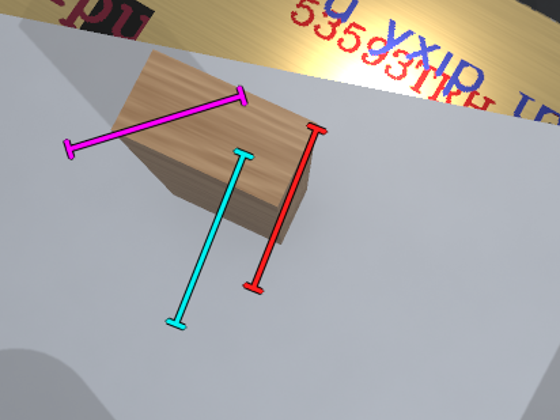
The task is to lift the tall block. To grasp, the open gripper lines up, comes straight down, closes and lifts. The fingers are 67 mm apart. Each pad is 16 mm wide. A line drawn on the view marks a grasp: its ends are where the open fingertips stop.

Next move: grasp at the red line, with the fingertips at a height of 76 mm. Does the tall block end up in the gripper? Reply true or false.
true
